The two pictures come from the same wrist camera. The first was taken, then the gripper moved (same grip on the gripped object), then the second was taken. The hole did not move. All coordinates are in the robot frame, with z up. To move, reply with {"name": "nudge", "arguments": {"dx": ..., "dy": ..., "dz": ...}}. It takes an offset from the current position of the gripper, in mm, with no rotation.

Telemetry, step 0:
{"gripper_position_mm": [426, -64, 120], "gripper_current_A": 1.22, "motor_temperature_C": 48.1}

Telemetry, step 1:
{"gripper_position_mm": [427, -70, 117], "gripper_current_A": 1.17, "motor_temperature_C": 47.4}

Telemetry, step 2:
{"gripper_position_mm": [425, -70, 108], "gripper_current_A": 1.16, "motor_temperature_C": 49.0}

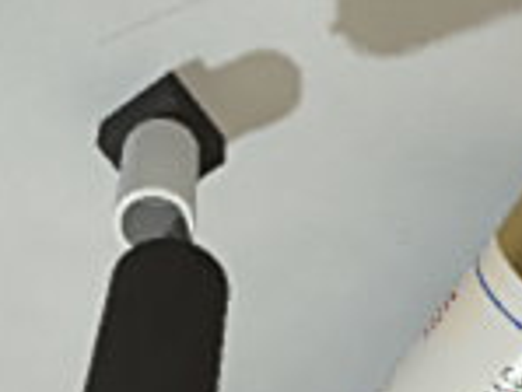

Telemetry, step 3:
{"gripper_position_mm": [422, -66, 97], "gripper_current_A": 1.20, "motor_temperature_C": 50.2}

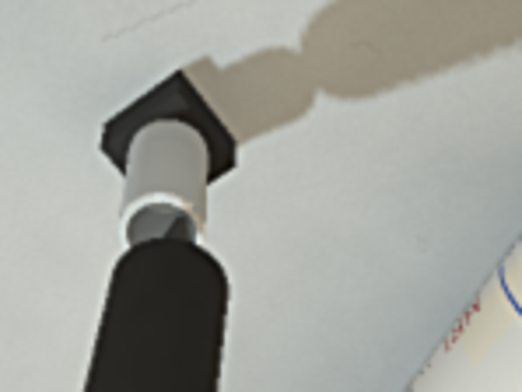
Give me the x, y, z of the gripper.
[422, -66, 97]

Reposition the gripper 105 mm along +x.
{"name": "nudge", "arguments": {"dx": 105, "dy": 0, "dz": 0}}

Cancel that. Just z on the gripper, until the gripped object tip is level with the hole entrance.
{"name": "nudge", "arguments": {"dx": 0, "dy": 0, "dz": -1}}

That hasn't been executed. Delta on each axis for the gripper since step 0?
[-4, -2, -23]
